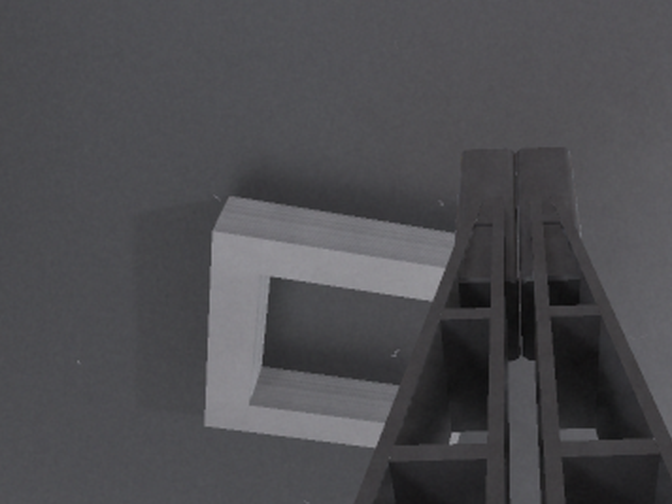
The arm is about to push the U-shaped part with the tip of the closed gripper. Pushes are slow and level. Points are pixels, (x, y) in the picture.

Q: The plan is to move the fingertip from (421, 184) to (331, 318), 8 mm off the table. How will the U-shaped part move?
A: It slides along with almost no turn.
